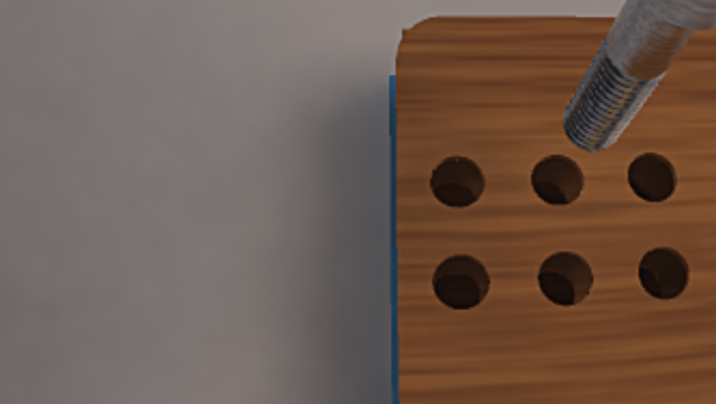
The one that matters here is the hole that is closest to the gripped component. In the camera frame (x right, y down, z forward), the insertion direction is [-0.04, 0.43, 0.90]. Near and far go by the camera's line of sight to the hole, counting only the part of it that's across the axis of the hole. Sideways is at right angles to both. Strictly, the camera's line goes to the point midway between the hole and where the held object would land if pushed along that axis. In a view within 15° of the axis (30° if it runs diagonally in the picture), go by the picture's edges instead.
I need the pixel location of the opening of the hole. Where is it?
(557, 179)

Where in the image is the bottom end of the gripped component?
(589, 125)

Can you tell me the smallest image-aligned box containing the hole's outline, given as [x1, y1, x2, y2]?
[531, 154, 584, 205]

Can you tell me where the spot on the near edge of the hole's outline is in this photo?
(544, 201)

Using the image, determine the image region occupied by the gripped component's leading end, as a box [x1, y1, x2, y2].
[563, 101, 615, 150]

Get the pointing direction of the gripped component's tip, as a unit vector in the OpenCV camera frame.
[-0.10, 0.46, 0.88]

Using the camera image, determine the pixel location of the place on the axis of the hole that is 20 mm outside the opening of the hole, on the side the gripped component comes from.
(570, 157)

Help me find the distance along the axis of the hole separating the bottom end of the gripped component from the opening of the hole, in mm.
42 mm

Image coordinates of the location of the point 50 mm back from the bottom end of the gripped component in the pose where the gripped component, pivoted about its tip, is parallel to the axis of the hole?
(643, 30)

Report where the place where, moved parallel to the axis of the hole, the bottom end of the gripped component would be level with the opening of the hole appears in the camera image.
(559, 178)

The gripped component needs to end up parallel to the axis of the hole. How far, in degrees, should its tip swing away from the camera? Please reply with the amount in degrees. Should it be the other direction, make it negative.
4

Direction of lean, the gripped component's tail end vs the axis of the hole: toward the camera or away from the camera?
away

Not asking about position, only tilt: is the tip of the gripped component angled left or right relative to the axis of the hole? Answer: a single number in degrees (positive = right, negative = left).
-2

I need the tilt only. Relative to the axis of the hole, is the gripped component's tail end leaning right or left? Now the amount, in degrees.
right, 2°
